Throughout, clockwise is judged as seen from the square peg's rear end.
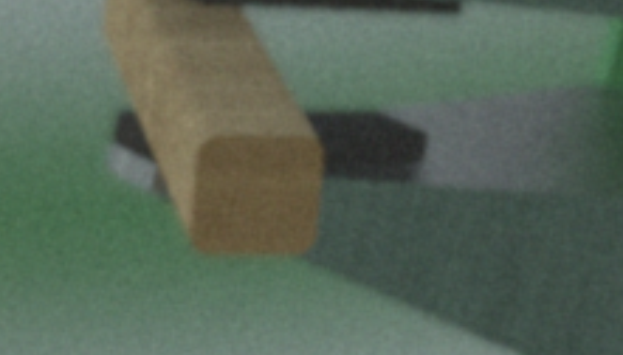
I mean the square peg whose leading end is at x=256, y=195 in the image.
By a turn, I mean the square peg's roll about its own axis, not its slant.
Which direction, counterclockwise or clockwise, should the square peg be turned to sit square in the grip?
counterclockwise
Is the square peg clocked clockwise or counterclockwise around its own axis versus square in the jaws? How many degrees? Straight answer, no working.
clockwise, 11°
